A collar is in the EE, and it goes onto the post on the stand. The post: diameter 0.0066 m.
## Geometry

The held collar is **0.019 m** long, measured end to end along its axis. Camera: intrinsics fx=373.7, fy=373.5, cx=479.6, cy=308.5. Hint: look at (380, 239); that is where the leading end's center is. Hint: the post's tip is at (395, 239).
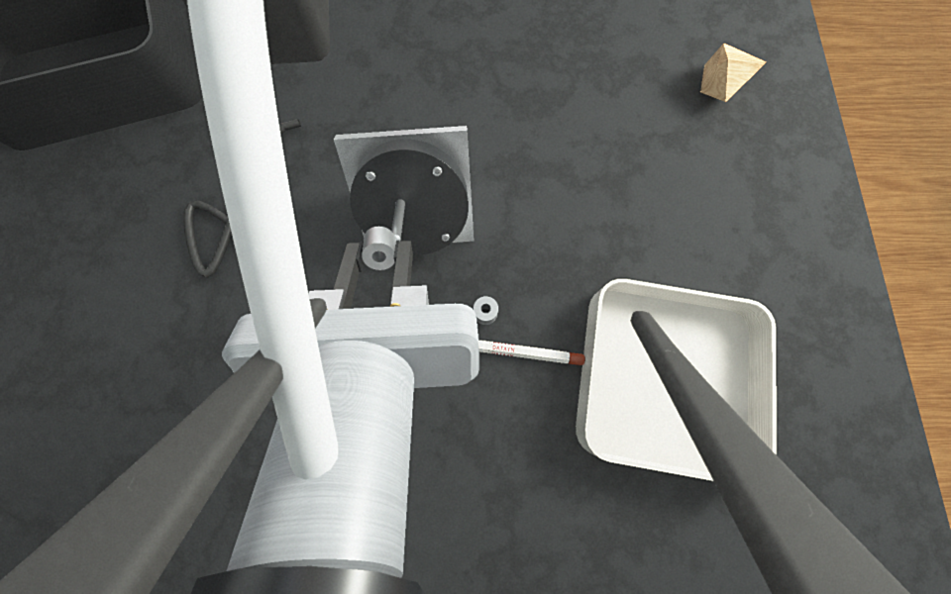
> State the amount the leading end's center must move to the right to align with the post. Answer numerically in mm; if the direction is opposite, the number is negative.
9
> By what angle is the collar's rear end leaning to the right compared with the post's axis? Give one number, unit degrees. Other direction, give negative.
4
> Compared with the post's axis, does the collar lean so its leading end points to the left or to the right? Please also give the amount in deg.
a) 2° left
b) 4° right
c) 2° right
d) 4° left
d
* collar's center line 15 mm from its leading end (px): (379, 253)
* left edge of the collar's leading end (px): (364, 237)
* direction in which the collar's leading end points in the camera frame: [-0.16, -0.67, 0.72]
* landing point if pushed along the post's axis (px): (380, 237)
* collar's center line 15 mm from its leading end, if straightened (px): (377, 253)
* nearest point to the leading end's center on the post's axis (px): (394, 242)
